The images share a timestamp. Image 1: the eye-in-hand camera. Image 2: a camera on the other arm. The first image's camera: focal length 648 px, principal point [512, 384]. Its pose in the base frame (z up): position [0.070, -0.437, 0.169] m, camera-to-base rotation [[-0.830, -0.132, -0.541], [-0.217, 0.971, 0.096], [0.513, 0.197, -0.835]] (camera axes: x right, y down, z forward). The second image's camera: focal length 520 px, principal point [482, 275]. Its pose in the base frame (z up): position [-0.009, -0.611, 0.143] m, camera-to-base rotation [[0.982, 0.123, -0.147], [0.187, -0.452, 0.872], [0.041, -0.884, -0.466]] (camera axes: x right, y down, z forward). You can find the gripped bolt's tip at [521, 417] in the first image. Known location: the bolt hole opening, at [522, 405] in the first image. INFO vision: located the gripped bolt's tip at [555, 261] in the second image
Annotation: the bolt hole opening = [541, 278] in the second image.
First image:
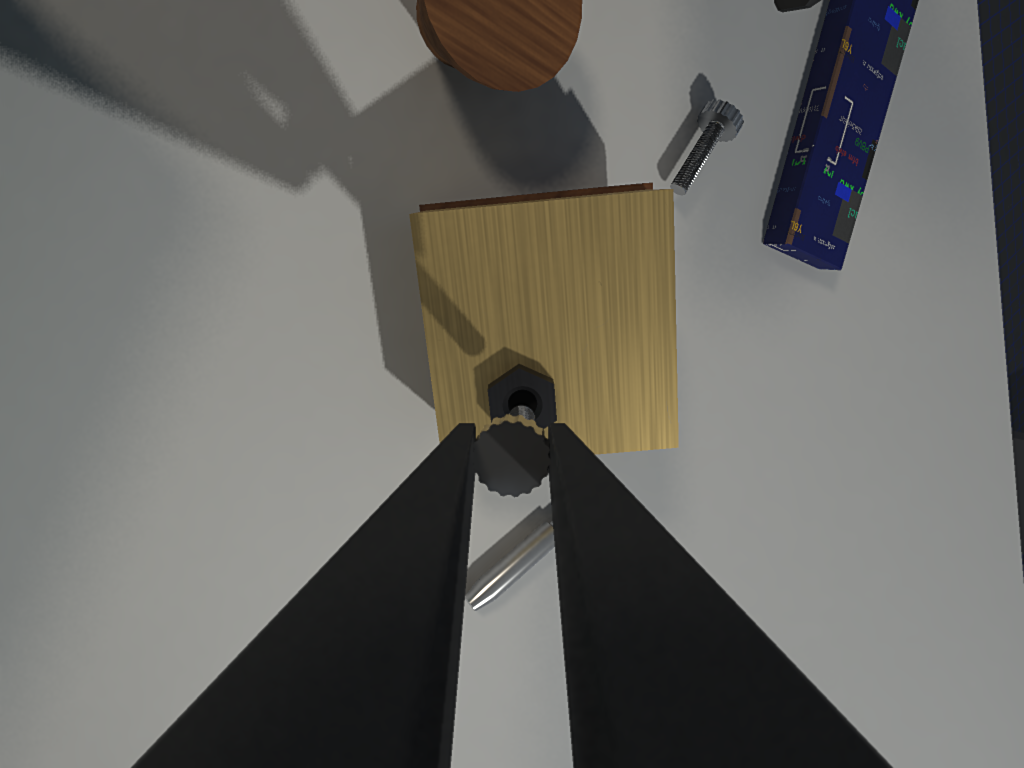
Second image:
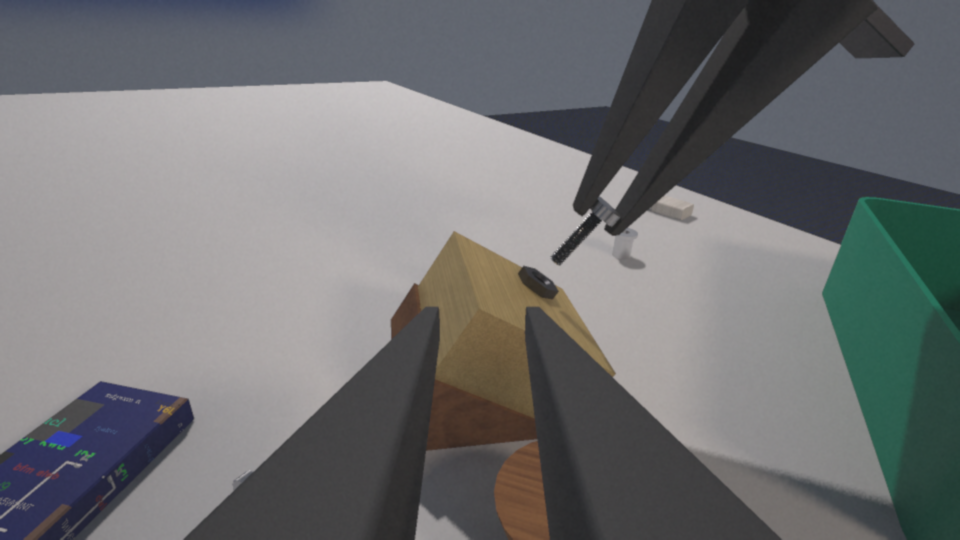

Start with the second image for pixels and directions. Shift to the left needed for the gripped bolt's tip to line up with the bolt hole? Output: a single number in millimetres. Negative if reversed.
0

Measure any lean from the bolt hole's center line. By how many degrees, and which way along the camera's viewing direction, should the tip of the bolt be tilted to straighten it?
3° toward the camera

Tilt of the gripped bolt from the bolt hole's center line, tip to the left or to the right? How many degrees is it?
Left, 6 deg

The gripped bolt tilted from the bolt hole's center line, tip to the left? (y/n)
Yes

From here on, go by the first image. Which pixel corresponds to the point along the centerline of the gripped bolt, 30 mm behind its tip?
[511, 457]

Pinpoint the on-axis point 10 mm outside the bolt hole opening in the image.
[523, 419]

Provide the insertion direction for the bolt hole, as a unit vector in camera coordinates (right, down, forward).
[0.00, -0.28, 0.96]

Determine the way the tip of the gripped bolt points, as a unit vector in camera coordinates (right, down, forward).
[0.08, -0.19, 0.98]

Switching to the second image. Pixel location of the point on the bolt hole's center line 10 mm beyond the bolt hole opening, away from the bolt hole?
[555, 259]

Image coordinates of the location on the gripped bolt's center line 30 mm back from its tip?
[605, 206]

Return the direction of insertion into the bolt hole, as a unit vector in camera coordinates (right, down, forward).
[-0.54, 0.78, 0.31]

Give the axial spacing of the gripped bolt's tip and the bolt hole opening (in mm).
9 mm

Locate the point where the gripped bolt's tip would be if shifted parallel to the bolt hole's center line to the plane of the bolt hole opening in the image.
[541, 278]

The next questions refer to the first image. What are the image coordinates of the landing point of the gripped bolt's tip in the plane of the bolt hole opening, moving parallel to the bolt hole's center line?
[521, 404]
